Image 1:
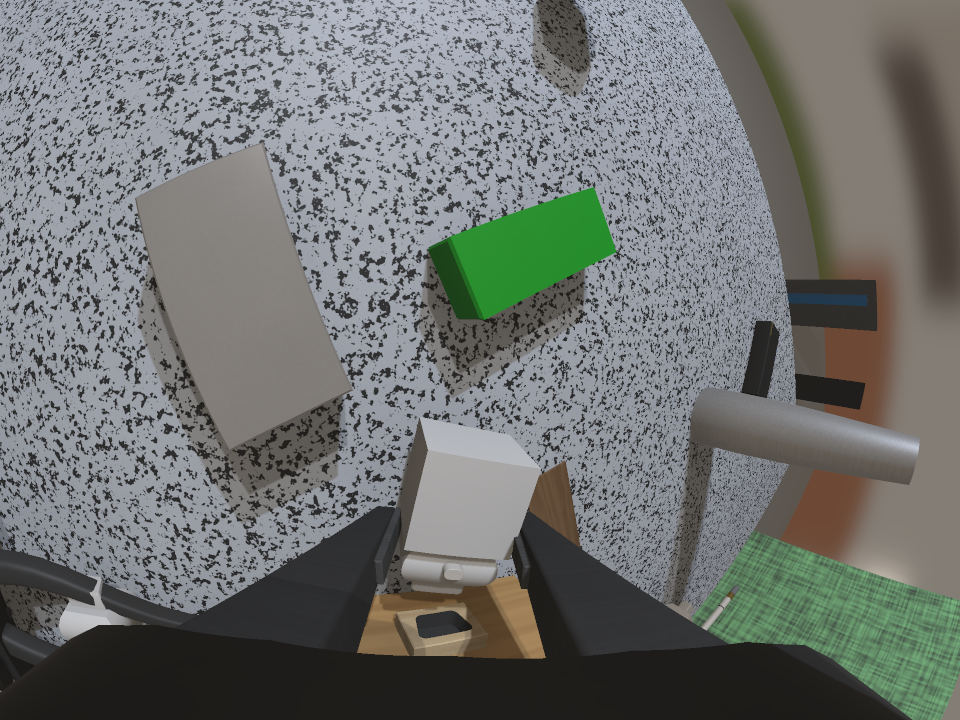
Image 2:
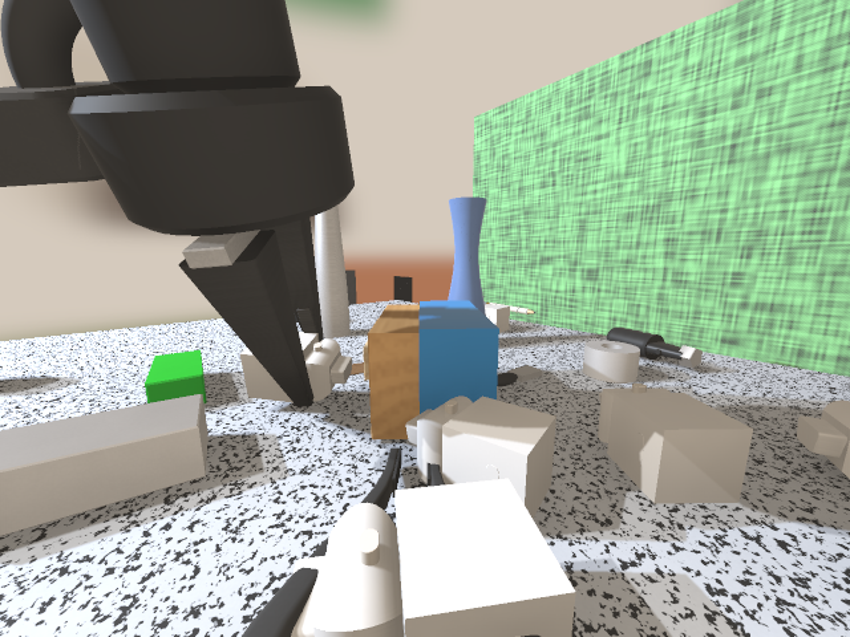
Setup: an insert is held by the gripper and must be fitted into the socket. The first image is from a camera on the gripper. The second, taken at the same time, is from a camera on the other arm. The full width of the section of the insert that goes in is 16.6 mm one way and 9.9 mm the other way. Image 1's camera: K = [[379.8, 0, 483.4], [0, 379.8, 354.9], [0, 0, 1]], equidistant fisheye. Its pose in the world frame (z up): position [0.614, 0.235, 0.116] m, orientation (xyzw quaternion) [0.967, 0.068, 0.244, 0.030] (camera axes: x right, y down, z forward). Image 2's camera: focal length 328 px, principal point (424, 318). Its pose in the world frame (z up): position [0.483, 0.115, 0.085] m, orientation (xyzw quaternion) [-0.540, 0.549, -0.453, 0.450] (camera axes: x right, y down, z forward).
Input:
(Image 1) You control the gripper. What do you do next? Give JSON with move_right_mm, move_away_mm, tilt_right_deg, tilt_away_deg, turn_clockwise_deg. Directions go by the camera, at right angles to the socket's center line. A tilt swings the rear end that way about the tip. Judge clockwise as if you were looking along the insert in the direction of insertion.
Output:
{"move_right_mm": 3.8, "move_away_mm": -7.5, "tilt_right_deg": -7, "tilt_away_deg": 2, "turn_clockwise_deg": -14}
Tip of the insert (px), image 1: (434, 583)
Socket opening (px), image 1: (441, 623)
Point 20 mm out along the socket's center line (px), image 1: (448, 577)
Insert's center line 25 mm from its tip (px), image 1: (452, 522)
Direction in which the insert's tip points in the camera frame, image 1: [-0.26, 0.96, 0.06]
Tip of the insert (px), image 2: (348, 371)
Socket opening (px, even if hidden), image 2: (367, 356)
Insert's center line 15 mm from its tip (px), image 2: (322, 368)
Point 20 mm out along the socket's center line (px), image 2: (331, 356)
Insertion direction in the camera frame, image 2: [1.00, -0.01, 0.01]
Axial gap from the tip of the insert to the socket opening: 11.2 mm
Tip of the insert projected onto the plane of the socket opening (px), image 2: (367, 371)
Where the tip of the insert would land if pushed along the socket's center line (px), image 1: (431, 608)
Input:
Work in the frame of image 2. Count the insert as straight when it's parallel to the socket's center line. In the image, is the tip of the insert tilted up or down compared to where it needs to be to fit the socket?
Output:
down
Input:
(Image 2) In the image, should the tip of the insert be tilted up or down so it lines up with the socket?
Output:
up
